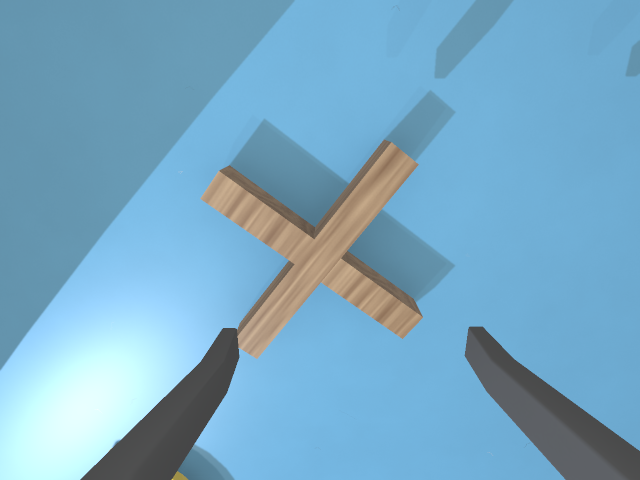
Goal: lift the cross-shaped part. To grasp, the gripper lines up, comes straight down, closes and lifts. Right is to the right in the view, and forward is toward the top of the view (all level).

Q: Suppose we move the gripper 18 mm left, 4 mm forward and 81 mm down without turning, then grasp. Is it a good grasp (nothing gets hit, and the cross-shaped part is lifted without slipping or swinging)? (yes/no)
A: yes

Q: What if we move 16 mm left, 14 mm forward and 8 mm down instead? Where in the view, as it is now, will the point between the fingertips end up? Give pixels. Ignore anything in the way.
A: [306, 293]

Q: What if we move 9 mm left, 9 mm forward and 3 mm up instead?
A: [324, 323]

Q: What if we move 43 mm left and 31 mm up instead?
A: [197, 410]

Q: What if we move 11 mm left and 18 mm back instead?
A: [319, 386]

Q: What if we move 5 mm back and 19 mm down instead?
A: [348, 325]

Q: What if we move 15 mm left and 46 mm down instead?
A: [311, 284]
